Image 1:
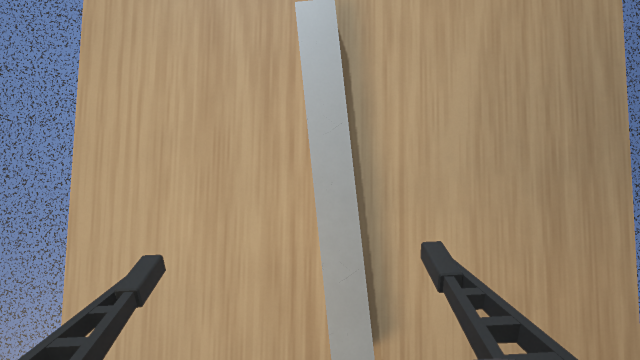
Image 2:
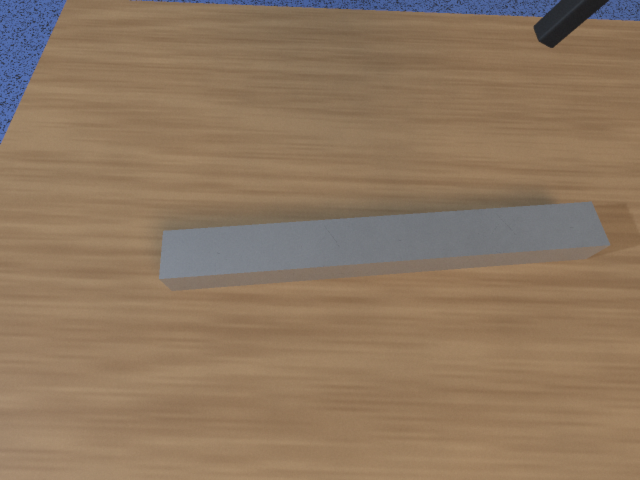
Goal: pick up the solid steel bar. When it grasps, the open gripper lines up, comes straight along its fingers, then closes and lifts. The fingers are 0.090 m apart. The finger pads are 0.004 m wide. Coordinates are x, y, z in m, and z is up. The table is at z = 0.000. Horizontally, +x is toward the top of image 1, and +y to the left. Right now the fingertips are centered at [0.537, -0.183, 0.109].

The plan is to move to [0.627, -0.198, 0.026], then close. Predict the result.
The fingers miss it, and close on air.
